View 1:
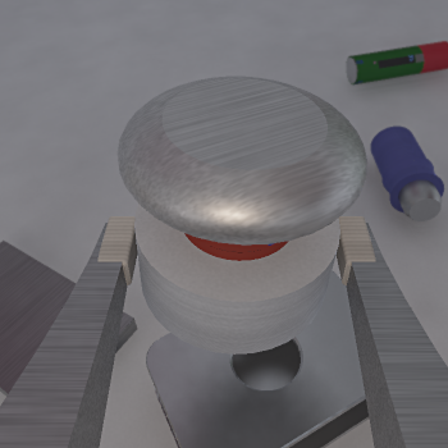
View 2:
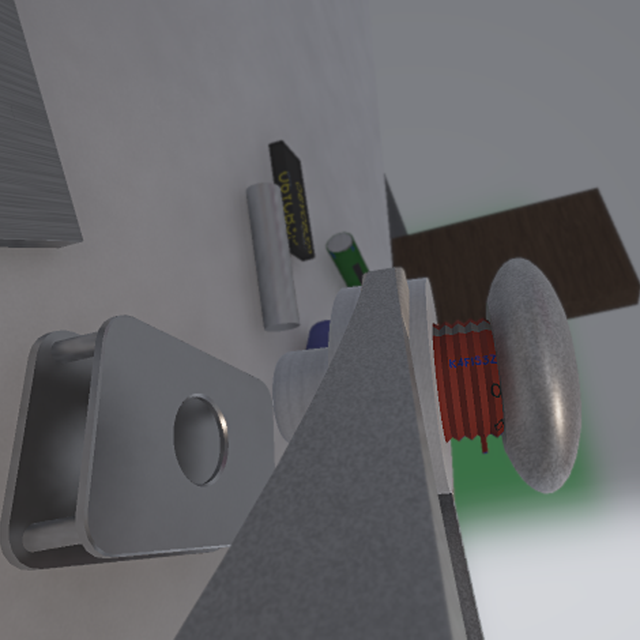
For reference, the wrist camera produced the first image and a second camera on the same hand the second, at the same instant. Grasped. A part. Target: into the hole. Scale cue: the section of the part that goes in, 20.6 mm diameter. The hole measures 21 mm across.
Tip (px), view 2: (289, 398)
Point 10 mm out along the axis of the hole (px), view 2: (240, 431)
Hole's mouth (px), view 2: (203, 438)

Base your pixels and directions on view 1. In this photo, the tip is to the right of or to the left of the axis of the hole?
Left
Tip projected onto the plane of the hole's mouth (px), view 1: (237, 359)
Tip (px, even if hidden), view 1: (231, 306)
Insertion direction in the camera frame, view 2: [-0.96, 0.22, 0.15]
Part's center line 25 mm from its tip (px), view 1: (236, 243)
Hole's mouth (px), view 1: (266, 355)
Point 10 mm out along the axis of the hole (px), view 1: (265, 336)
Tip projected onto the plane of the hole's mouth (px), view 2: (182, 420)
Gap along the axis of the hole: 26.5 mm

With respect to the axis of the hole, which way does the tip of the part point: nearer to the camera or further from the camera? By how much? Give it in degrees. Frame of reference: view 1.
1.1 degrees further
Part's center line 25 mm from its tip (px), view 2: (399, 386)

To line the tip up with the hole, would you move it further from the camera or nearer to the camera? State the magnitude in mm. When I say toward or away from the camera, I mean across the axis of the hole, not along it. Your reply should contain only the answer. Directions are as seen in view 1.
0.5 mm further
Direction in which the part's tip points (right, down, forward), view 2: [-0.99, 0.12, 0.09]

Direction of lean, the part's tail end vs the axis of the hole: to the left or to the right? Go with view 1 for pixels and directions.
Right
